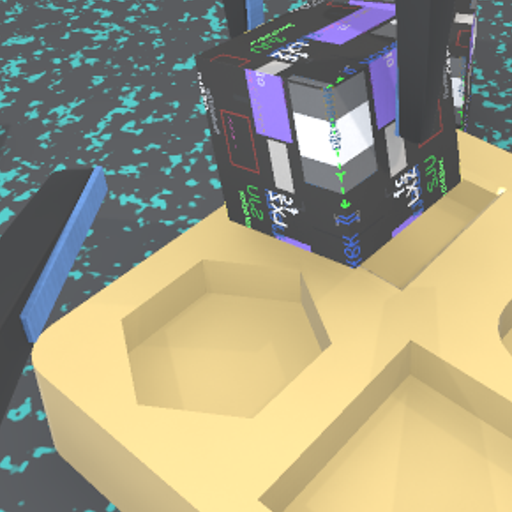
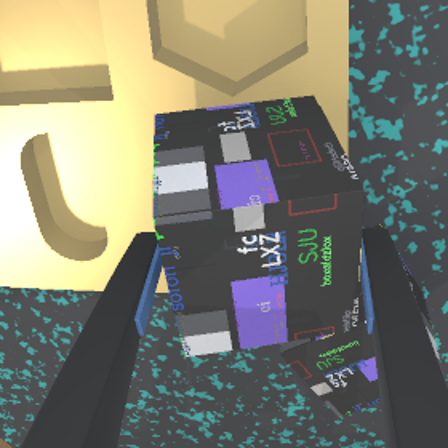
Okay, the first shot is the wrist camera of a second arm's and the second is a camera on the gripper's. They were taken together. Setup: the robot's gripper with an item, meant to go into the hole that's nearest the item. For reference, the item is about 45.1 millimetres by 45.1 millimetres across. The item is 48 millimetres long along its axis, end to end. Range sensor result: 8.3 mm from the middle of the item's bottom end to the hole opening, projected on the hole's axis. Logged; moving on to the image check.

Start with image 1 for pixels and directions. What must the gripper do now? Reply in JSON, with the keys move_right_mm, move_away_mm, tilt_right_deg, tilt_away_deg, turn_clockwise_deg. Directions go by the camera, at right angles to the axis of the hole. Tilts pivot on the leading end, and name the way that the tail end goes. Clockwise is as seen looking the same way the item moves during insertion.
{"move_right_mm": 11.0, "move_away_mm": 10.6, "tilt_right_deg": 7, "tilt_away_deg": -9, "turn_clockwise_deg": 0}
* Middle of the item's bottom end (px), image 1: (346, 200)
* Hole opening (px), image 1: (385, 198)
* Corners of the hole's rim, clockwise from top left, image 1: (269, 206), (373, 130), (498, 189), (400, 282)
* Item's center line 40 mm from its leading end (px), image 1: (325, 65)
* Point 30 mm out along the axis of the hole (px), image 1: (387, 112)
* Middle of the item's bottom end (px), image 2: (241, 172)
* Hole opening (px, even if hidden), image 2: (241, 199)
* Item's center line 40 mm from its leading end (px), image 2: (261, 260)
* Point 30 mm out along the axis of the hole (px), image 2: (233, 258)
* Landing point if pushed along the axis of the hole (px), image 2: (243, 158)
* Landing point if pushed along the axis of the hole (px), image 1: (346, 224)
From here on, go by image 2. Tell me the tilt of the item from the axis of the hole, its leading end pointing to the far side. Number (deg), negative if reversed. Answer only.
0
